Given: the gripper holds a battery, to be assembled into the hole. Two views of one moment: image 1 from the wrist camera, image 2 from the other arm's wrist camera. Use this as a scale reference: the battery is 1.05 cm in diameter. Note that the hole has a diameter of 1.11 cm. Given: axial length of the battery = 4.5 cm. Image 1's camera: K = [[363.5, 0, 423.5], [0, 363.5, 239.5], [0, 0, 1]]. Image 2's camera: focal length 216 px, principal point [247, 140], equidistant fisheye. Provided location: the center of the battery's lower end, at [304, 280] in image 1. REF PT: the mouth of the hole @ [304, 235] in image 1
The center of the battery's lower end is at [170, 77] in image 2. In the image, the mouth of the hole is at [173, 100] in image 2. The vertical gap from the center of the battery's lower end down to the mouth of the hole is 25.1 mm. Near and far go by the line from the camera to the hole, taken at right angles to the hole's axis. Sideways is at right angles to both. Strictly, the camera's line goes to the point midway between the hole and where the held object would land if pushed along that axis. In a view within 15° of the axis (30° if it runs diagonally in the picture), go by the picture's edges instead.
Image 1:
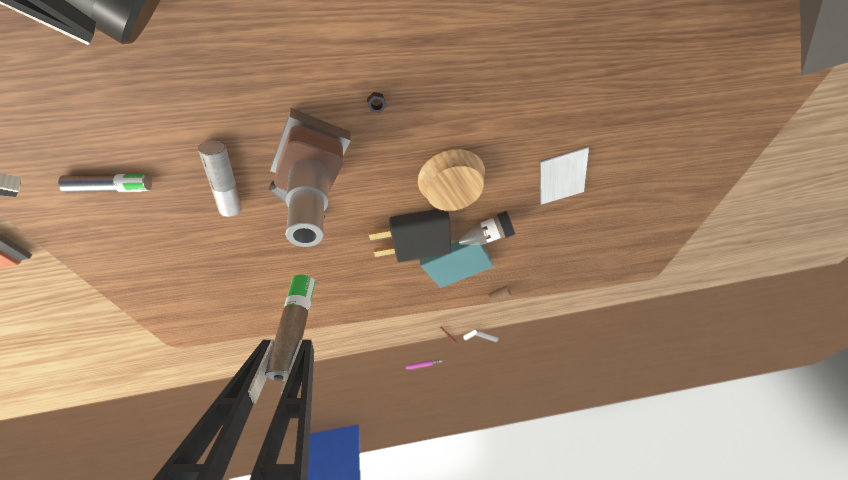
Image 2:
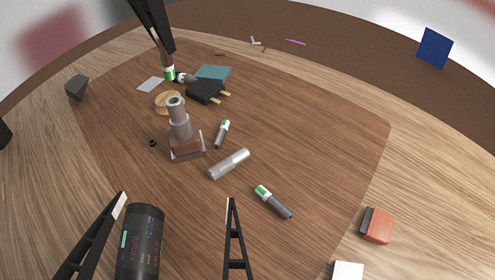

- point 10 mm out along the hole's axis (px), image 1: [303, 251]
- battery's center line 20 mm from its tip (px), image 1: [293, 319]
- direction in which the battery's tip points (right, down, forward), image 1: [0.00, -0.75, 0.66]
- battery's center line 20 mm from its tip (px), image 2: [167, 60]
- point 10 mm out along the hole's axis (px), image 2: [171, 92]
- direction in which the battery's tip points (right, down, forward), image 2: [-0.10, 0.58, 0.81]
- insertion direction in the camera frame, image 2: [0.01, 0.67, 0.74]
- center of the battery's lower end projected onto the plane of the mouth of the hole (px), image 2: [175, 98]
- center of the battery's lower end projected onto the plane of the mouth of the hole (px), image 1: [306, 239]
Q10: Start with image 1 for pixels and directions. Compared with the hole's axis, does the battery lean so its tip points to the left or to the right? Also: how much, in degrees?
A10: right, 9°
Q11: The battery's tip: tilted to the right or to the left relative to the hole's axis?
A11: right
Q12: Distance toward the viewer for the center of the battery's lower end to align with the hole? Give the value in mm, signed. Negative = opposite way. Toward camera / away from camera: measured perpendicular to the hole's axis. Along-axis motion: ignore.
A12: 3
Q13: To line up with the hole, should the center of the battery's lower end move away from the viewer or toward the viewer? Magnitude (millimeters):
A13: toward, 3 mm
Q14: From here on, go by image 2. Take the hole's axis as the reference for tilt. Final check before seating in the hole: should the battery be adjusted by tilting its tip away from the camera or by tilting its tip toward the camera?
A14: It should be adjusted by tilting its tip 8° toward the camera.
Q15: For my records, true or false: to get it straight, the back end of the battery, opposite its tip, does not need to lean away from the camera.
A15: False
